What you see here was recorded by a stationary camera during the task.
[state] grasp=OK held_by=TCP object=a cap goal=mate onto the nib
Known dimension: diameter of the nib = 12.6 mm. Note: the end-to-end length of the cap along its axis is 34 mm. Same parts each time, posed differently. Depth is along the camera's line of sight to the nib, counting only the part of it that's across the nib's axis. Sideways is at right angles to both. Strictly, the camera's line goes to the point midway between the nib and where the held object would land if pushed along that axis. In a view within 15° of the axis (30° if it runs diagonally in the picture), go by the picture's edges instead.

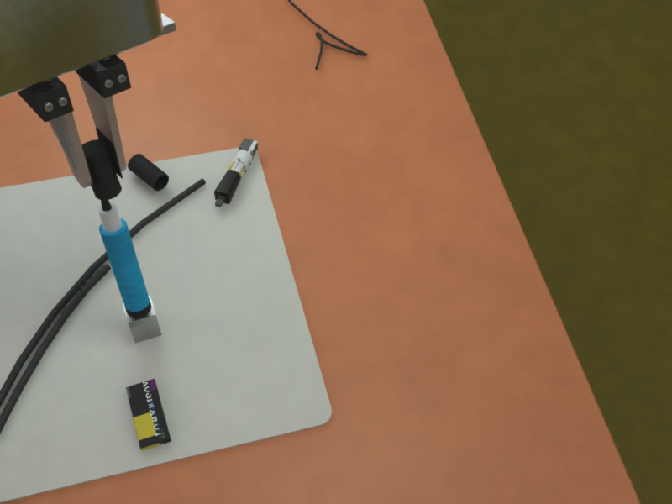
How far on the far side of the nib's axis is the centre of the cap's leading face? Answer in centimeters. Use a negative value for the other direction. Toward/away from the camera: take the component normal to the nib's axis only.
+0.11

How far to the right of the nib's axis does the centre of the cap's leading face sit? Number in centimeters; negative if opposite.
+0.39

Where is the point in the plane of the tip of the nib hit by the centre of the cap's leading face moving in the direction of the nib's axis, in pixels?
(108, 193)

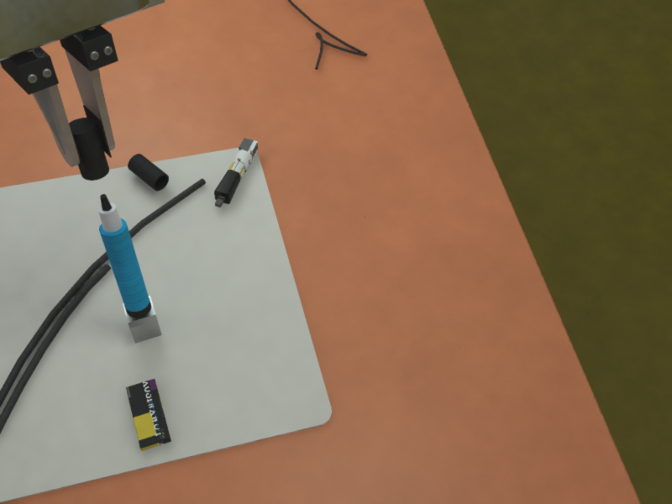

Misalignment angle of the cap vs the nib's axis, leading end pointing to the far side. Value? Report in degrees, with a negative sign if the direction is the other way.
0

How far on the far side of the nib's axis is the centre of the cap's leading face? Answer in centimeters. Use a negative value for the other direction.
0.00

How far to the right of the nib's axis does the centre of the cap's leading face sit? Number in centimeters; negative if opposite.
0.00

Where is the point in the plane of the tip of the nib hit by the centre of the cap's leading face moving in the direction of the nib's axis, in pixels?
(103, 195)
